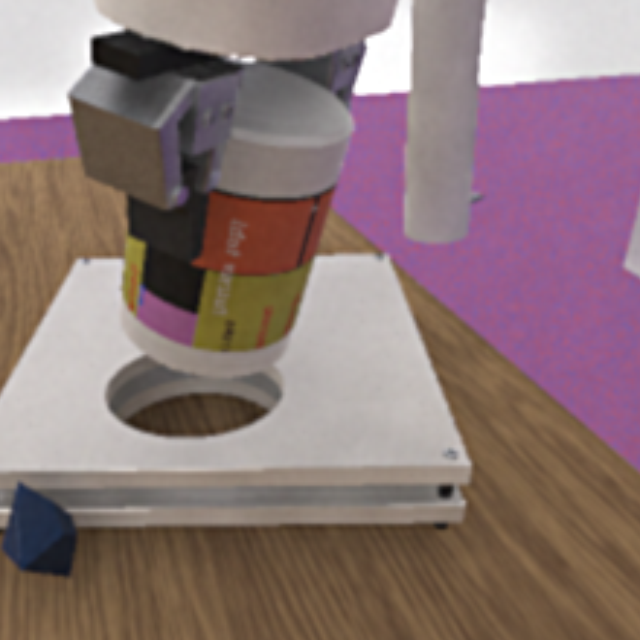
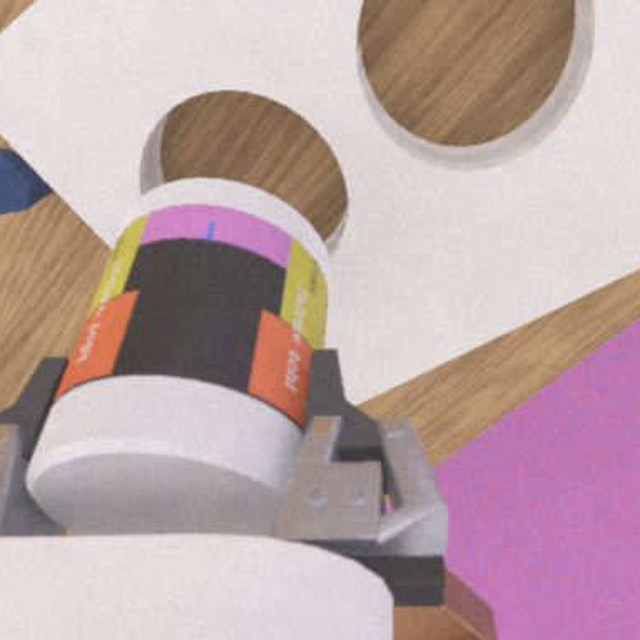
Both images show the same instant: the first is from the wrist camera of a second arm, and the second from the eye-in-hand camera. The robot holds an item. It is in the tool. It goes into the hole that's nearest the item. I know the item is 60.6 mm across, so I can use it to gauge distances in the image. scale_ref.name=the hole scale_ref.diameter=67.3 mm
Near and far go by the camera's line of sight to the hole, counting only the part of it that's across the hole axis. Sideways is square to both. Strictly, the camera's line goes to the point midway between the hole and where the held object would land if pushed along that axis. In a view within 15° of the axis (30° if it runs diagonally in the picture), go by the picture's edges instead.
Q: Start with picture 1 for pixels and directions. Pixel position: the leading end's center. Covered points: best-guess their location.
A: (205, 324)

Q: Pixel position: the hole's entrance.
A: (195, 386)

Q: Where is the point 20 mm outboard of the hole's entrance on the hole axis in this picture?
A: (191, 339)

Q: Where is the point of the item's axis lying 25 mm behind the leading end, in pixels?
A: (217, 264)

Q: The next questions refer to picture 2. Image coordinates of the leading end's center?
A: (230, 261)

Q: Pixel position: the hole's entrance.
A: (245, 201)

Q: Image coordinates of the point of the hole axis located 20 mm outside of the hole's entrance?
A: (233, 227)

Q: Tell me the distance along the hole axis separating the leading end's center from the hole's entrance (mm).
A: 28

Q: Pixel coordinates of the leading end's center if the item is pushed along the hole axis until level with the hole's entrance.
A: (246, 222)

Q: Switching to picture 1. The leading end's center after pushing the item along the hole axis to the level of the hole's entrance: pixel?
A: (209, 392)

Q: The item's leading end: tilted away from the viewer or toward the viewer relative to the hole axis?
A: away

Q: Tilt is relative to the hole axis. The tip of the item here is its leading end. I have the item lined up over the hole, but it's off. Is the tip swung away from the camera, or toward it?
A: Away from the camera.

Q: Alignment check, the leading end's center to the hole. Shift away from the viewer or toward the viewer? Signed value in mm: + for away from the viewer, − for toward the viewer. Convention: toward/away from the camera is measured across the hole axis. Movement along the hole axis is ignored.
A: 5

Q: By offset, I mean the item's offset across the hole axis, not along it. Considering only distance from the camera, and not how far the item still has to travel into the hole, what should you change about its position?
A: Move it farther from the camera
